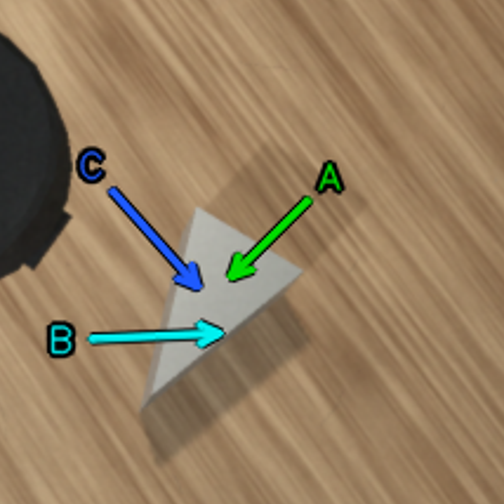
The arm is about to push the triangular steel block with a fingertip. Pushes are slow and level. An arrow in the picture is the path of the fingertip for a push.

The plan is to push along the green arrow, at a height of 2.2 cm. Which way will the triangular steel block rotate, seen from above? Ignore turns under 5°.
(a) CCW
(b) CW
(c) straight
c
